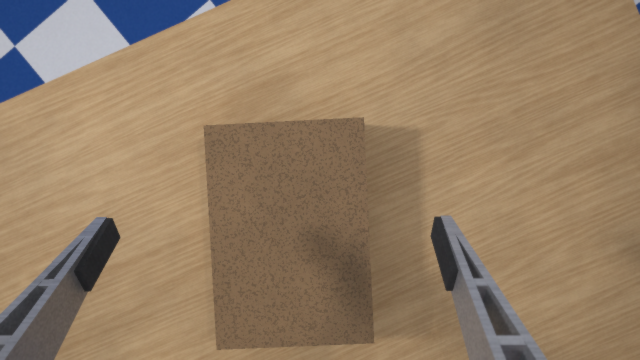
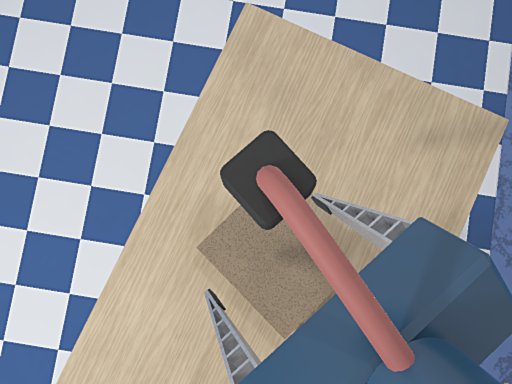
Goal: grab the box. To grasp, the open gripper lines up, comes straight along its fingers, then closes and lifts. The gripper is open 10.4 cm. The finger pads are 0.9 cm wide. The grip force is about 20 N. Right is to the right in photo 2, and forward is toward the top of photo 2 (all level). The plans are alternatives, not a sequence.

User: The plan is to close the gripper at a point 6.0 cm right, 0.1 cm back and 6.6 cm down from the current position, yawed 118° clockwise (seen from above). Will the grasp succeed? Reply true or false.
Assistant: false

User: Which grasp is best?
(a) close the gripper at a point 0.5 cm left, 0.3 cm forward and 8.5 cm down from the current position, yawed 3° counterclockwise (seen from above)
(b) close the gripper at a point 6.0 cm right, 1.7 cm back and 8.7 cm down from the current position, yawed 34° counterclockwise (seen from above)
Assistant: (a)

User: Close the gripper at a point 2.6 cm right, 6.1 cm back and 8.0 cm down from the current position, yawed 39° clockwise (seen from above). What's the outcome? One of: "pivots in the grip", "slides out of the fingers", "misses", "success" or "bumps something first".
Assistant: slides out of the fingers

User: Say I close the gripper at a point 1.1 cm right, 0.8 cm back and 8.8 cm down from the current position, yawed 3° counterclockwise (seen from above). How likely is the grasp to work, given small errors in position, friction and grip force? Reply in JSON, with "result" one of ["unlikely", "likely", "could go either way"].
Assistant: {"result": "likely"}

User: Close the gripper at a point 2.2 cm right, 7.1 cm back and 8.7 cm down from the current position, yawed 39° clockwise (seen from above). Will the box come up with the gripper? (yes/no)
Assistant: no

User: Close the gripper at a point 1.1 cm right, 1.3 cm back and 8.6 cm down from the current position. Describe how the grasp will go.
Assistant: It's held firmly, and lifts cleanly.

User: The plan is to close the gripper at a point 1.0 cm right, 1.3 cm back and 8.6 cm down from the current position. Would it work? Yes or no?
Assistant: Yes

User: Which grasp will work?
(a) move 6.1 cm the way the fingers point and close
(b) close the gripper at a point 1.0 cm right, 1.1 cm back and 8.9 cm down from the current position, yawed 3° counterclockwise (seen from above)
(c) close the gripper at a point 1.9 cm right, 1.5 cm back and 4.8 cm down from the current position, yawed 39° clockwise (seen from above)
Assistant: (b)

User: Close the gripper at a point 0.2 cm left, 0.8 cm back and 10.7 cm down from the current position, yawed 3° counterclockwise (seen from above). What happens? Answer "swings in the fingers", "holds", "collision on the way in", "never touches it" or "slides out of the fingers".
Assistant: collision on the way in

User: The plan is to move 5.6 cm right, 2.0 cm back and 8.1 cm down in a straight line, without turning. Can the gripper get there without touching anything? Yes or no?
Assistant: No
